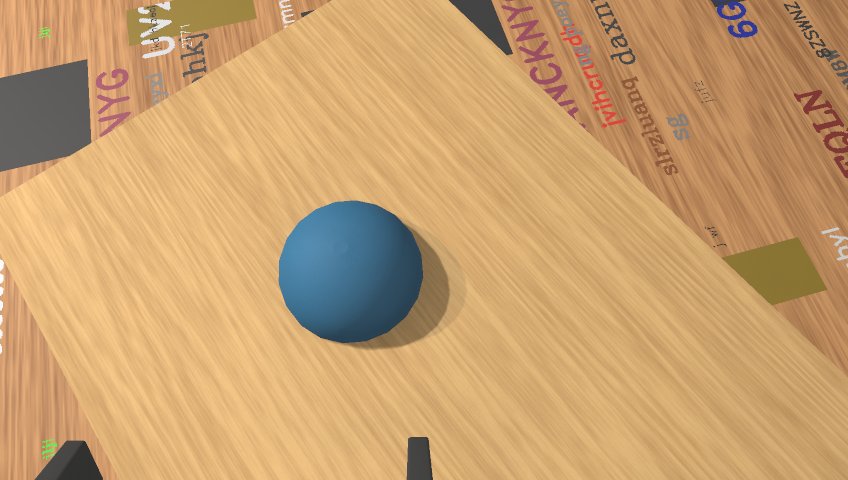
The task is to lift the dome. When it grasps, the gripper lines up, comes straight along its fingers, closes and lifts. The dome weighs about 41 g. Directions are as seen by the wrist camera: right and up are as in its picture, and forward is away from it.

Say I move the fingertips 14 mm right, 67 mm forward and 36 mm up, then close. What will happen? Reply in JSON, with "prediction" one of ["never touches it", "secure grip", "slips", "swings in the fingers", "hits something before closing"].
{"prediction": "slips"}
